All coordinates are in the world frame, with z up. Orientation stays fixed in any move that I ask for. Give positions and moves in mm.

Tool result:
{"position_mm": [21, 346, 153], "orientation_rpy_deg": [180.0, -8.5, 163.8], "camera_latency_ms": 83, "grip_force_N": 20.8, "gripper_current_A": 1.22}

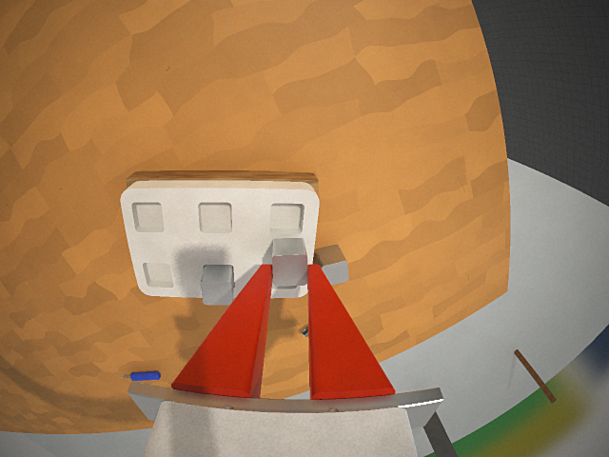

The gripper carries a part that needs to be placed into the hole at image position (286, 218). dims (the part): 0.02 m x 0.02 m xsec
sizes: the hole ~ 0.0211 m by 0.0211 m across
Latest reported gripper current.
1.22 A
